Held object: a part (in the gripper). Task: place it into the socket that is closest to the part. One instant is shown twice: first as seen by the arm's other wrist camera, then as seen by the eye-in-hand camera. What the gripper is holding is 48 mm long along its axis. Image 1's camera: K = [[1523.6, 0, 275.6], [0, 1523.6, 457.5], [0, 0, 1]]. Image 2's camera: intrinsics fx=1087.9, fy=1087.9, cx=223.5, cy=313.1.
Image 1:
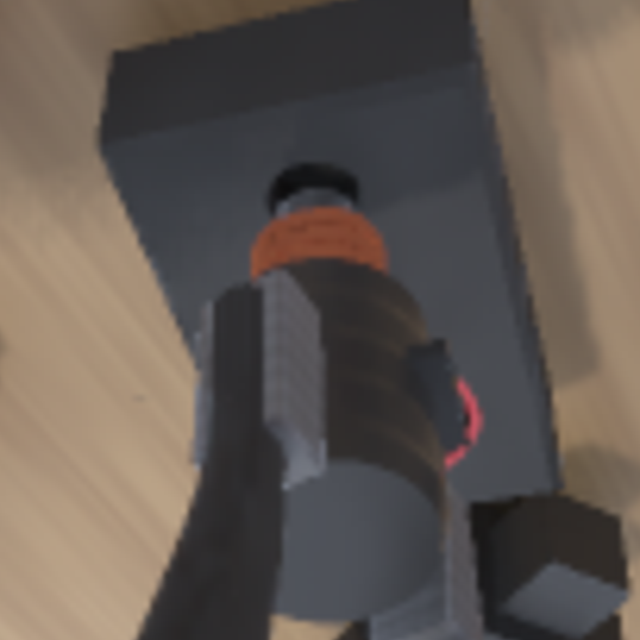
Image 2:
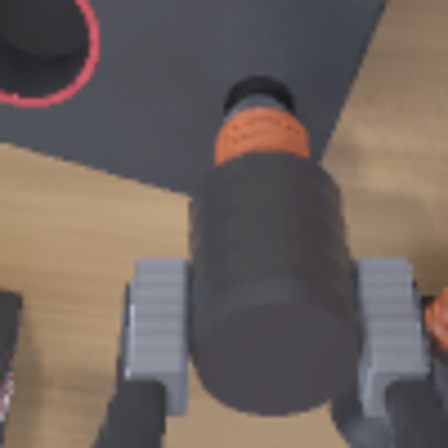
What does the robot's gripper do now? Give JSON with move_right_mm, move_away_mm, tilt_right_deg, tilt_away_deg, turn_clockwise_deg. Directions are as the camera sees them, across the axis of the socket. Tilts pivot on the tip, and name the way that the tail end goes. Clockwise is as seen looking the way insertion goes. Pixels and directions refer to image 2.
{"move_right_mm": 0.3, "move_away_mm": -0.1, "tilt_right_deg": -6, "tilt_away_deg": -5, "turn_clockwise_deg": 0}
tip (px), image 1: (316, 215)
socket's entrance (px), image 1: (315, 201)
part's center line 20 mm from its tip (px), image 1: (321, 333)
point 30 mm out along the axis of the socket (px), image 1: (311, 414)
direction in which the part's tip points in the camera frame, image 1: [0.00, -0.66, 0.75]
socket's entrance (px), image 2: (260, 108)
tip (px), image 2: (257, 115)
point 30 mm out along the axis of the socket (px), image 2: (249, 226)
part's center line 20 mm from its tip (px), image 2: (264, 203)
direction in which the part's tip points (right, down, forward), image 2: [-0.02, -0.69, 0.72]
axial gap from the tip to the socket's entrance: 2 mm
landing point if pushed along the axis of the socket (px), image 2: (258, 108)
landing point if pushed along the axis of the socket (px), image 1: (316, 202)
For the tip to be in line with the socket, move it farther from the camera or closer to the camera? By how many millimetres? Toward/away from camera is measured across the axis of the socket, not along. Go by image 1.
0 mm
